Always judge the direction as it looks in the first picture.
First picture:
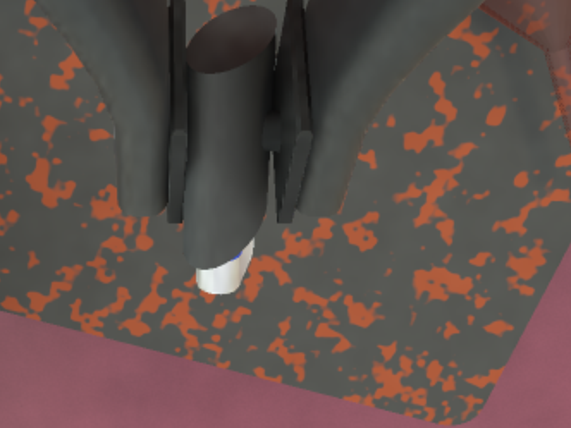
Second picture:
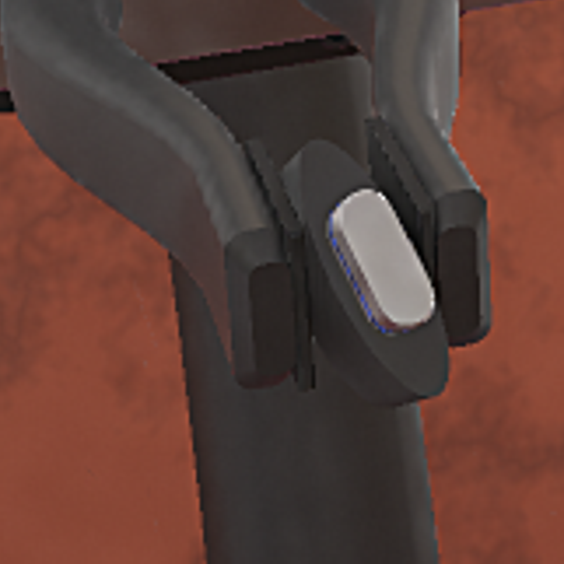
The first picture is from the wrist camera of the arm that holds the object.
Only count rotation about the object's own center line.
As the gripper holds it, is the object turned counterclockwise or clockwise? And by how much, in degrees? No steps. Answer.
16° clockwise

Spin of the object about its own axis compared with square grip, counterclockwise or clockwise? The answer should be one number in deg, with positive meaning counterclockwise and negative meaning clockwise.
-16

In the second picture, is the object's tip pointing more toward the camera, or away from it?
toward
